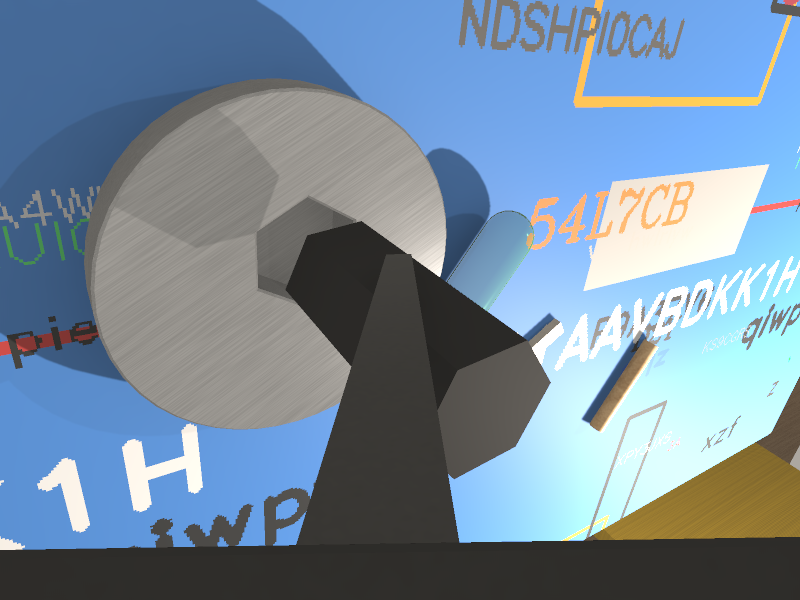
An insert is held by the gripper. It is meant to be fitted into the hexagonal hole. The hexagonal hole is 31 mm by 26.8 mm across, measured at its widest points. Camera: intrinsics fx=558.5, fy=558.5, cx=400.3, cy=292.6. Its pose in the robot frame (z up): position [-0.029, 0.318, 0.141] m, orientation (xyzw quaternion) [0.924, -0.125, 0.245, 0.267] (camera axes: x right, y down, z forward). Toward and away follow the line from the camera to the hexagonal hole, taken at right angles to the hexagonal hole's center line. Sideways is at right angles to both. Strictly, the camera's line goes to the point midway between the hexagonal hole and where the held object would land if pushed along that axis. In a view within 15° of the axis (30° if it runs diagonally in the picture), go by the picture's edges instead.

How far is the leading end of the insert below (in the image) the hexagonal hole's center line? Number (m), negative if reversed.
-0.002
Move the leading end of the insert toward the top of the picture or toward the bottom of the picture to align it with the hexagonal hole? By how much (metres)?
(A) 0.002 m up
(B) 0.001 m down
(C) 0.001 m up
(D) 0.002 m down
D
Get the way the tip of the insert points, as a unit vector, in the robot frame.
[0.00, 0.00, -1.00]
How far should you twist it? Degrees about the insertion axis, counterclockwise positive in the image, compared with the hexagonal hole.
+22
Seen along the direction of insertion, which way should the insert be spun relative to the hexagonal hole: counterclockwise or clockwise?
It should be spun counterclockwise.
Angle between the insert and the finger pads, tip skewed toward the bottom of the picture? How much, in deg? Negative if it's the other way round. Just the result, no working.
0
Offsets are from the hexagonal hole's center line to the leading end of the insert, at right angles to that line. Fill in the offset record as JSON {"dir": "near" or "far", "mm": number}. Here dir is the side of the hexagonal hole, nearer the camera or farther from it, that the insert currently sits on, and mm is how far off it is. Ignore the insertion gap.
{"dir": "far", "mm": 1}
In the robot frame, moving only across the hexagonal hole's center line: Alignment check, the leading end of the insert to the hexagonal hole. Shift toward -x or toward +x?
-x
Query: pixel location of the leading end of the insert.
(339, 273)
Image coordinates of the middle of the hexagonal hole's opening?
(307, 254)
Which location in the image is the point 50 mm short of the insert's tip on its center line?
(460, 385)
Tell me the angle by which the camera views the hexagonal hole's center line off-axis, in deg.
33°
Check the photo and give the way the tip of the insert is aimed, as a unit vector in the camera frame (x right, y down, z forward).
[-0.52, -0.43, 0.74]
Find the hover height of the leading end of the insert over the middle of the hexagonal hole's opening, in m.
0.014 m
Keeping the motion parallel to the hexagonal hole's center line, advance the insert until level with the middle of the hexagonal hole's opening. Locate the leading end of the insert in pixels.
(316, 251)
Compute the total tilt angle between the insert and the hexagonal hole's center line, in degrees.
0°
